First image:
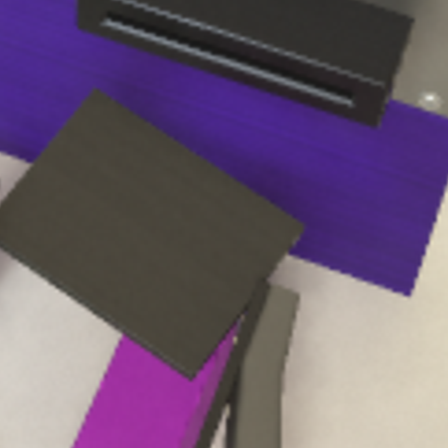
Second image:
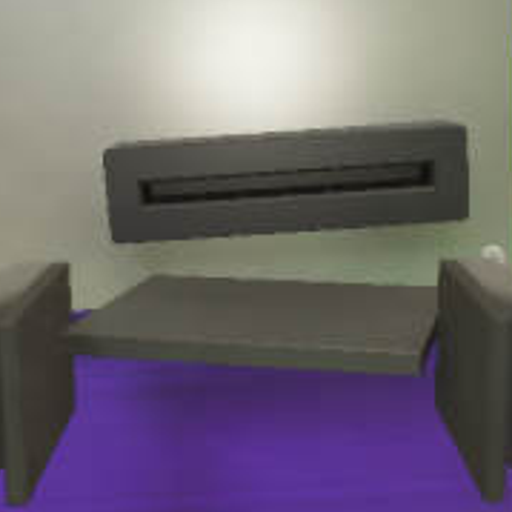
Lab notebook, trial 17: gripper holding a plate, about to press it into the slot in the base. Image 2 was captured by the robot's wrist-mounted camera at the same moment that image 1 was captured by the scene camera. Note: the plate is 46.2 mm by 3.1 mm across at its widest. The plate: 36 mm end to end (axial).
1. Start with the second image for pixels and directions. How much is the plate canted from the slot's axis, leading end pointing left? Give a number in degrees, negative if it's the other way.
-14
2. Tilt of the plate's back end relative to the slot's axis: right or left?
Left
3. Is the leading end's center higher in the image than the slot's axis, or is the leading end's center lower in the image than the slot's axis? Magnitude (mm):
14.5 mm lower
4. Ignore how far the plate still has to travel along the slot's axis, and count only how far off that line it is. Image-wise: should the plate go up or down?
Up
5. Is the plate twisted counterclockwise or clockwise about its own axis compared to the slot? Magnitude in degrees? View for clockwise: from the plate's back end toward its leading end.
3 deg clockwise
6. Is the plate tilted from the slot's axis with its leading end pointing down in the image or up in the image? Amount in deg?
2 deg up
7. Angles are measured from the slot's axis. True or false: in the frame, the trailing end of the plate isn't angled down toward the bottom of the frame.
False
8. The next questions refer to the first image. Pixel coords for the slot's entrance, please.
(226, 57)
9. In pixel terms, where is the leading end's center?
(197, 158)
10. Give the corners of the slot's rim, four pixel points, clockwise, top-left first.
(106, 12), (352, 93), (350, 103), (105, 22)
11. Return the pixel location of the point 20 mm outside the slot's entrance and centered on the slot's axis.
(190, 147)
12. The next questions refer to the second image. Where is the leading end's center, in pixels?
(296, 290)
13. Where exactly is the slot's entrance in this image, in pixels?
(287, 185)
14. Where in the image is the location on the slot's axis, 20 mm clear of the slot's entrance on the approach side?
(290, 200)
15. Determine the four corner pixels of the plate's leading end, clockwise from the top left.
(152, 274), (449, 286), (448, 307), (153, 293)
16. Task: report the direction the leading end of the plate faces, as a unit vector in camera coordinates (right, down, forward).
[0.25, -0.27, 0.93]
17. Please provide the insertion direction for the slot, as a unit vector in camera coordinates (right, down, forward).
[0.00, -0.25, 0.97]
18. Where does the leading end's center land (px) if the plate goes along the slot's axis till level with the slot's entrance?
(293, 274)
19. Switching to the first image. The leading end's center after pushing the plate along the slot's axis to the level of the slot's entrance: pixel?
(222, 97)
